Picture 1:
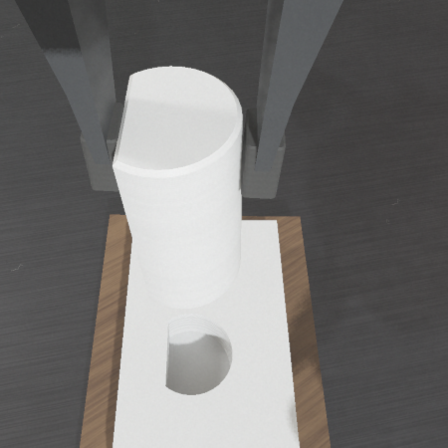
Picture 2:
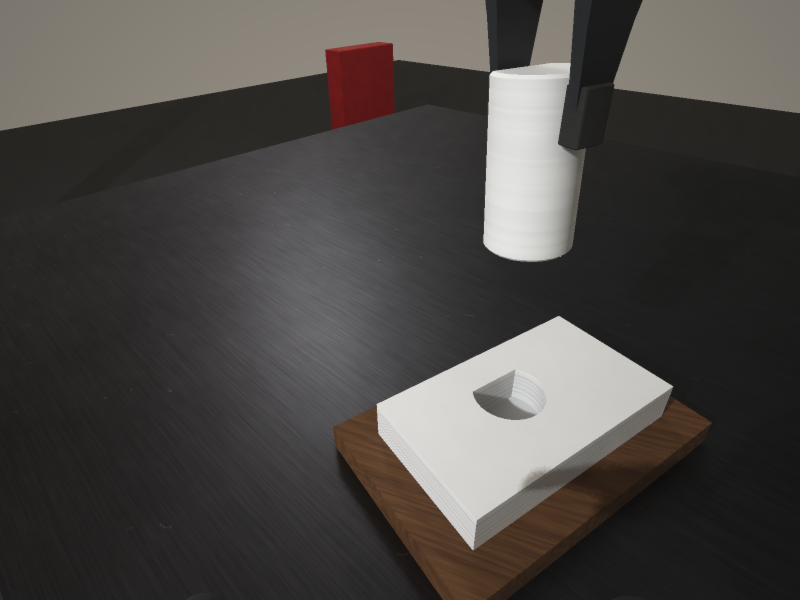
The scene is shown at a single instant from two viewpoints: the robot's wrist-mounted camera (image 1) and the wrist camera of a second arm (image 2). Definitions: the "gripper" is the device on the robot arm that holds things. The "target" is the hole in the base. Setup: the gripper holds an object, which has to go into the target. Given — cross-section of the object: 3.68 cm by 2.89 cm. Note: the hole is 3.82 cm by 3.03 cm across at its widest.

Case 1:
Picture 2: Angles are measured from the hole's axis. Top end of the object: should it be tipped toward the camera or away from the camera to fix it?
toward
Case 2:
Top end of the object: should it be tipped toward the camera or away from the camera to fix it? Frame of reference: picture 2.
toward
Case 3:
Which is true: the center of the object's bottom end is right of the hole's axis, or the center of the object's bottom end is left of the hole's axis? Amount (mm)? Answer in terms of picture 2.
left, 1.7 mm
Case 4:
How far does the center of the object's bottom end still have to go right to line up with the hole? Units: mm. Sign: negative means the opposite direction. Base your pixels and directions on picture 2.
1.7
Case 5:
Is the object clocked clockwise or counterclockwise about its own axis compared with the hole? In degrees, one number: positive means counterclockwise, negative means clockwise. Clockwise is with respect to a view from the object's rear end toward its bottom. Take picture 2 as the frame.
-3
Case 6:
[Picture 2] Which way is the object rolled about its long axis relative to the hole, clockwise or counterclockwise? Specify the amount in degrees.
clockwise, 3°
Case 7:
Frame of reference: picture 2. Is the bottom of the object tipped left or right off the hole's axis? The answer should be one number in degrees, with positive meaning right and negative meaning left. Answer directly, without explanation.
3
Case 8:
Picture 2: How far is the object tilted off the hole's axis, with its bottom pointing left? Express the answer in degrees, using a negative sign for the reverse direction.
-3
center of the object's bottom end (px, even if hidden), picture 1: (185,259)
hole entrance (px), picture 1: (191,352)
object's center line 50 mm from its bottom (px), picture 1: (171,163)
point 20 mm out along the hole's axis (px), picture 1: (191,335)
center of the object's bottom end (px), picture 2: (526,243)
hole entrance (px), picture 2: (509,392)
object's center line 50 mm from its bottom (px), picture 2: (537,121)
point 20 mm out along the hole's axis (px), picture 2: (513,363)
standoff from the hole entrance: 86.2 mm
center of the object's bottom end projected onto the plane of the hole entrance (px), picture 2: (506,390)
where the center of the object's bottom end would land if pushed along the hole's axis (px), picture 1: (187,353)
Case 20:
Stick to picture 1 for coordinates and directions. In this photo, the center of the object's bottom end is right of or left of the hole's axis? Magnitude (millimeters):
left, 1.7 mm
